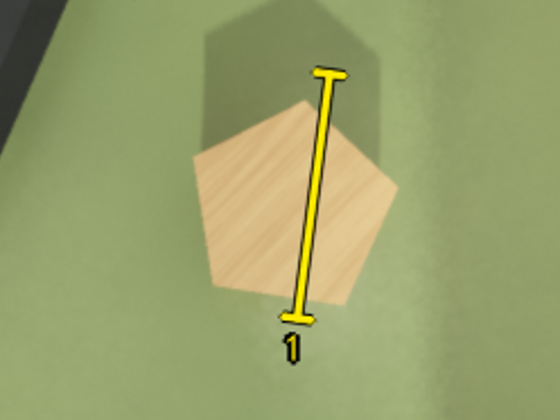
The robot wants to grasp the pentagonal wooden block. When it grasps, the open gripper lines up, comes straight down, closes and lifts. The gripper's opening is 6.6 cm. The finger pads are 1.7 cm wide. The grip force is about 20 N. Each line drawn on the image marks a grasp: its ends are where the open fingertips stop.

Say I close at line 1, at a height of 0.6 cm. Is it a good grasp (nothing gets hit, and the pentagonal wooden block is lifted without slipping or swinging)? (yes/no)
yes
